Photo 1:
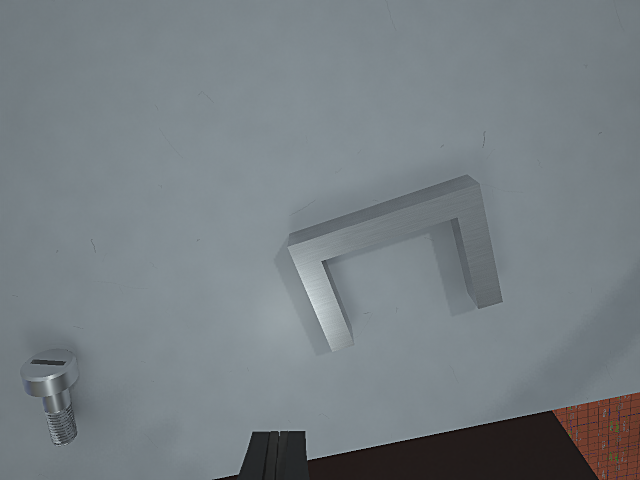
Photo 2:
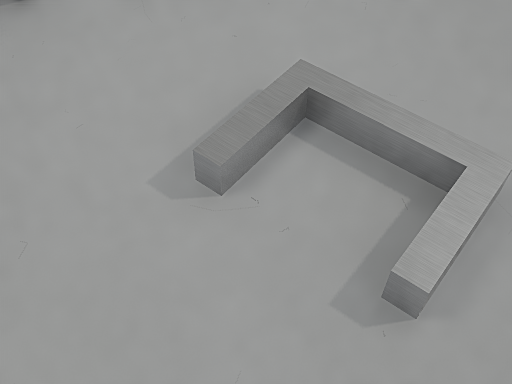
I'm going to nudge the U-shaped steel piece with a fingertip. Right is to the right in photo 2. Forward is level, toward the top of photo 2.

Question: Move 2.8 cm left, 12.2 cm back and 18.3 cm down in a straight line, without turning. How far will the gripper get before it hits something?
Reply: All the way
